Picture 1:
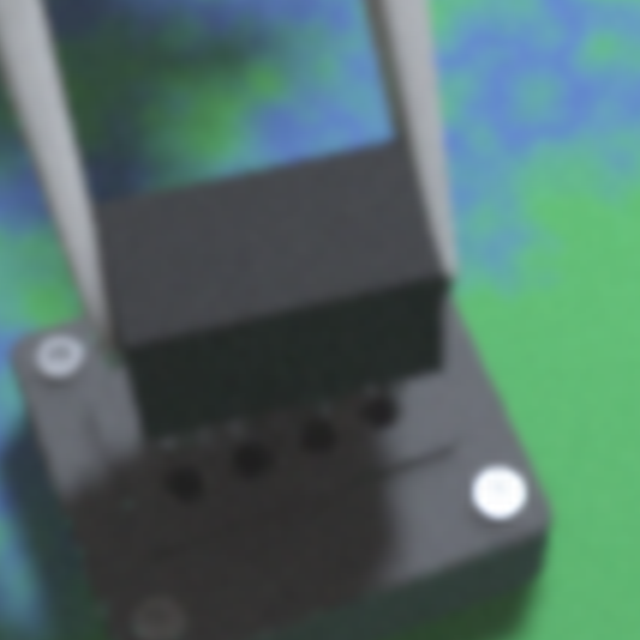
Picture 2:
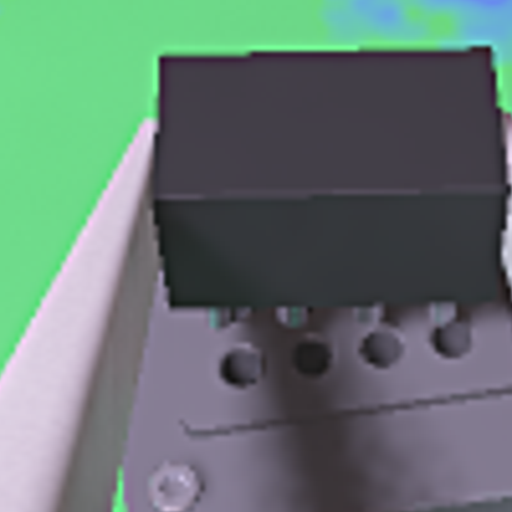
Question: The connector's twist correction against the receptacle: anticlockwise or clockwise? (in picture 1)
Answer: The twist correction is anticlockwise.

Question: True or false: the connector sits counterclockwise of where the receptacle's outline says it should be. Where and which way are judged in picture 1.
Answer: False.

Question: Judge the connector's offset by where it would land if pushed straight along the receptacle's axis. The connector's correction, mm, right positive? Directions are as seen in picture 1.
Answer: -1.3 mm
